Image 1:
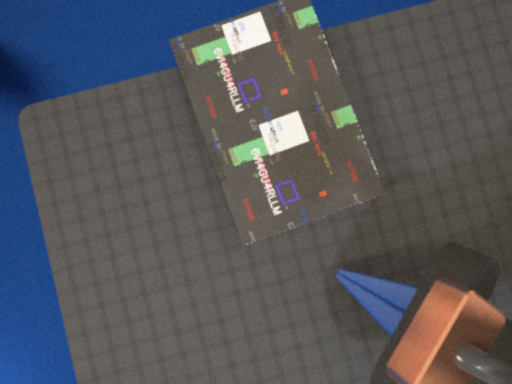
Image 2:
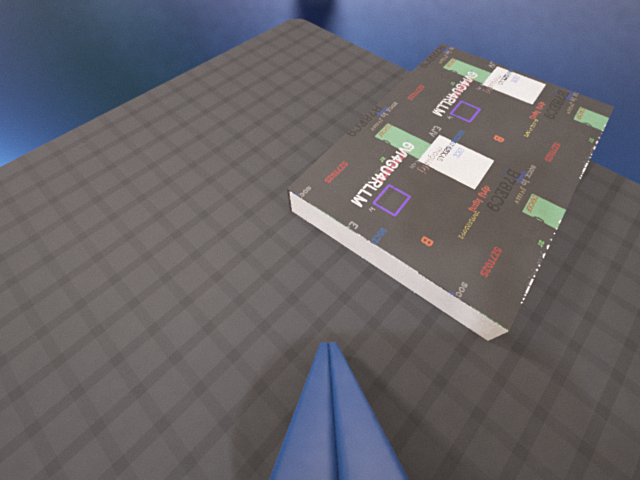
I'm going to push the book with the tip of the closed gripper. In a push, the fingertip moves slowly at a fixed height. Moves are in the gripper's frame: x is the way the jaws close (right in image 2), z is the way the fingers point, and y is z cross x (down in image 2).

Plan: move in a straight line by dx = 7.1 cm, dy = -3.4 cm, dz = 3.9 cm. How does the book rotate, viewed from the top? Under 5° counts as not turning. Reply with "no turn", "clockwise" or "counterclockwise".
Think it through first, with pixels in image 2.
The push goes from (328, 350) to (446, 254).
In image 2, it goes mostly right.
The center of mass is at (459, 156). Projected to the push's height, it's at (455, 162).
The push's line passes below the center of mass.
Pushing right, below the center of mass, turns it counterclockwise.
Answer: counterclockwise

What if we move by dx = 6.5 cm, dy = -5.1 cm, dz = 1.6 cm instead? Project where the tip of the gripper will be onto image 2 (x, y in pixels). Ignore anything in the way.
(457, 238)
